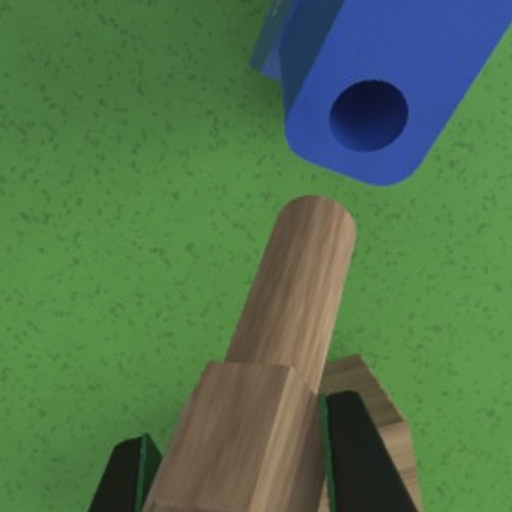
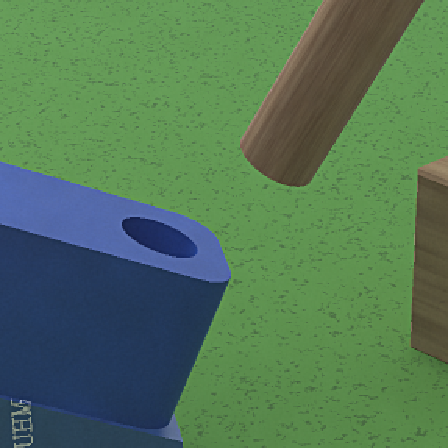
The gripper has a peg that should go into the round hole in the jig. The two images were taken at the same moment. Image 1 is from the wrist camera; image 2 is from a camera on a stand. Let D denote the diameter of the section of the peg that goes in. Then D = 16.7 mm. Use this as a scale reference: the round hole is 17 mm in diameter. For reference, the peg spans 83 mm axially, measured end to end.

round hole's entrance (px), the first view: (368, 117)
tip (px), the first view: (315, 231)
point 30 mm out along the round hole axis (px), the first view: (384, 196)
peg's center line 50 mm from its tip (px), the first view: (263, 397)
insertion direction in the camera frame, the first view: [0.00, -0.73, 0.68]
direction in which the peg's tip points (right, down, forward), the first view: [0.23, -0.69, 0.69]
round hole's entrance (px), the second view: (159, 237)
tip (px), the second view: (276, 159)
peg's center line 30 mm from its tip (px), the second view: (346, 45)
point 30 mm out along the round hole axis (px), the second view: (210, 110)
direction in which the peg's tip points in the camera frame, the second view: [-0.50, 0.68, 0.53]
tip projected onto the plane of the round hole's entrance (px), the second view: (229, 270)
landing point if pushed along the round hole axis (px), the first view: (308, 160)
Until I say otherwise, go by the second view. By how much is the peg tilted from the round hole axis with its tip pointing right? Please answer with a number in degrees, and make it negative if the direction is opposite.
-7.2
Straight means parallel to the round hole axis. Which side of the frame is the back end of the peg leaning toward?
Right
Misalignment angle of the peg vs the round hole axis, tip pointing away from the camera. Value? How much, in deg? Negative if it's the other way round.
11.5
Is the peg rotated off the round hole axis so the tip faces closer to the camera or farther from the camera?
farther
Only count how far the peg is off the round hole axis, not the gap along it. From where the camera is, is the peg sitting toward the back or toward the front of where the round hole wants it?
front
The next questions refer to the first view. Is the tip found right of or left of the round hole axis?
left
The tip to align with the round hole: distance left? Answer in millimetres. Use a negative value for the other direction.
-14.4
